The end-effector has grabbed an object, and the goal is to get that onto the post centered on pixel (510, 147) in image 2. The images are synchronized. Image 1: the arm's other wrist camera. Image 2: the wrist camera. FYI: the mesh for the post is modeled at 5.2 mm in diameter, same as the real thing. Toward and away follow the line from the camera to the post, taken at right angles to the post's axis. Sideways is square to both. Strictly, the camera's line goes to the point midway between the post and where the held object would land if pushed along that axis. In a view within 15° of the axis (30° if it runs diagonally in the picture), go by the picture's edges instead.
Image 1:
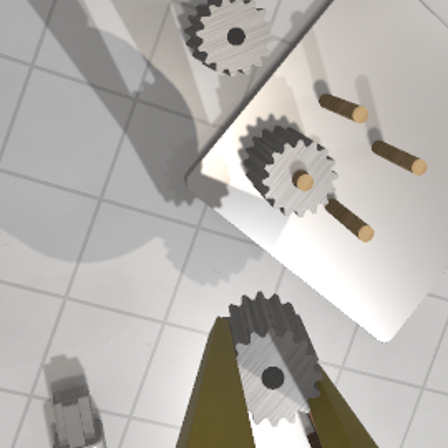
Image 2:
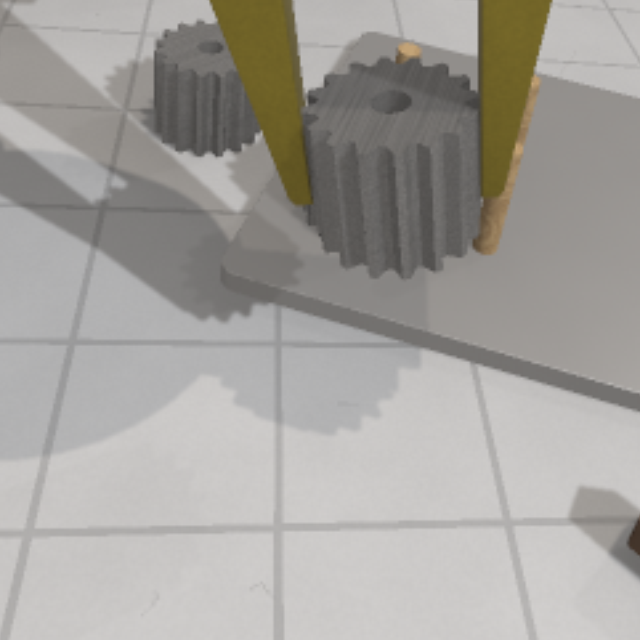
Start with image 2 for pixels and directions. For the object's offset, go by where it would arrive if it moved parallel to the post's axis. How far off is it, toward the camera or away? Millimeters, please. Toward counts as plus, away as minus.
+40.5 mm
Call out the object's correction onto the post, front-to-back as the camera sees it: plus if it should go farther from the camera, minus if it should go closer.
+40.5 mm
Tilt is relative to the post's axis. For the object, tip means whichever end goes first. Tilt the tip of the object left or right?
Left
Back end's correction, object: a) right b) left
a
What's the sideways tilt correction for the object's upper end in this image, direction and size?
Right, 10.7°
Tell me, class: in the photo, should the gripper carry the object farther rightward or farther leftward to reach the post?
It should carry it farther rightward.
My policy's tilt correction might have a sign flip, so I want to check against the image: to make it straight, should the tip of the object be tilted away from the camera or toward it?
The tip should be tilted toward the camera.
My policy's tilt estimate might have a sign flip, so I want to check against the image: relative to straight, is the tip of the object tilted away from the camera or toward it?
The tip is tilted away from the camera.
